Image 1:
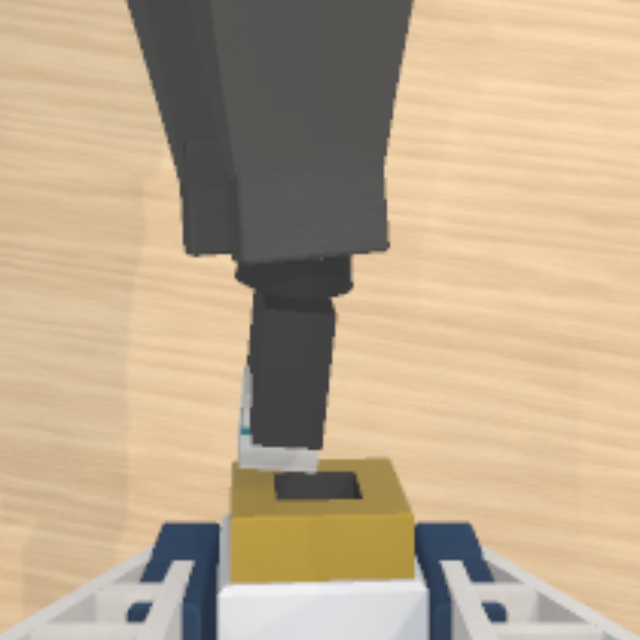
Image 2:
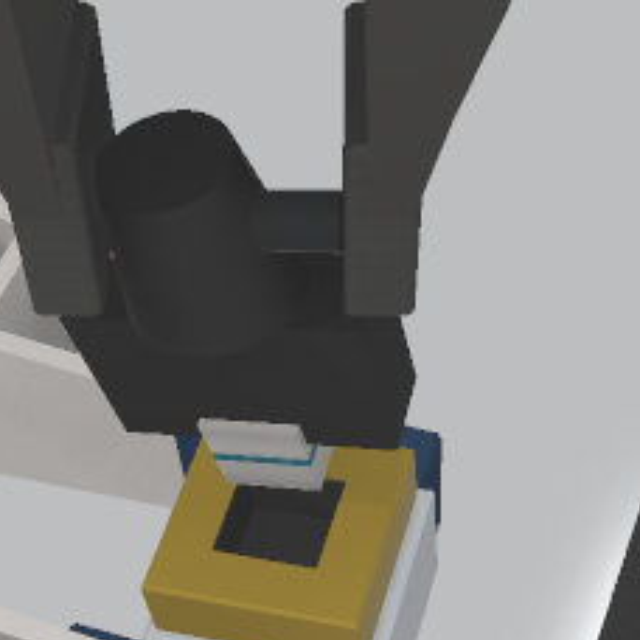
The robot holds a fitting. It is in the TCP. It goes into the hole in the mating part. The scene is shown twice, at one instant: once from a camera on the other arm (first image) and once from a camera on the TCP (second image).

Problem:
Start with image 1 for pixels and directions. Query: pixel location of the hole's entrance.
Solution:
[316, 485]
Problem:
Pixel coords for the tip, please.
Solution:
[275, 454]
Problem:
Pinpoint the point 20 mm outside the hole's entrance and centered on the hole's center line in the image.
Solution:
[317, 331]
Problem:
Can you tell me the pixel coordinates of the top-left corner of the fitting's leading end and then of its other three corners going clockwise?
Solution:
[239, 437], [309, 442], [314, 472], [240, 468]
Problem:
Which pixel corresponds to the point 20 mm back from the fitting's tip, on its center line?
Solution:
[291, 304]
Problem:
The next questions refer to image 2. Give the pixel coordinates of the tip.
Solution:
[287, 447]
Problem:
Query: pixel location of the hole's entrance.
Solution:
[279, 515]
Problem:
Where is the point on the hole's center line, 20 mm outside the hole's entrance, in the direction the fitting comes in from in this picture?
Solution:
[250, 376]
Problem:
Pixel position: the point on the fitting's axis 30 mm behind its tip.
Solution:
[191, 226]
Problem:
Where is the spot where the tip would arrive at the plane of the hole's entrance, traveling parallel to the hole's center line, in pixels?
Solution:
[292, 473]
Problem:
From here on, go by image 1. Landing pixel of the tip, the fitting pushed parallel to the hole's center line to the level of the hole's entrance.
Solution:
[275, 486]
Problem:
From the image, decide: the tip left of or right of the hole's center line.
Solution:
Left
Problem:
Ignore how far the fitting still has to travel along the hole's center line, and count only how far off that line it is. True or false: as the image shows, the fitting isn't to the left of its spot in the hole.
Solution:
False
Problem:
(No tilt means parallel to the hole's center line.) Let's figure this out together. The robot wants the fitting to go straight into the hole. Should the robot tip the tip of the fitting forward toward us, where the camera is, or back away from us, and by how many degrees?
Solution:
Forward toward us, 6 degrees.
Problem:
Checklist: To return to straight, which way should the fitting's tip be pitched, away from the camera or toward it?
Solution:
The tip should be pitched 6° toward the camera.
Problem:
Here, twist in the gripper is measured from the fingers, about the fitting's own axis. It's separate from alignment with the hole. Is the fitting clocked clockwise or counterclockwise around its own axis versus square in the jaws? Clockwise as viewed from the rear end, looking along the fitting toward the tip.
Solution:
Clockwise
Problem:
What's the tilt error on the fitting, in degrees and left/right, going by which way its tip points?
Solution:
6° left
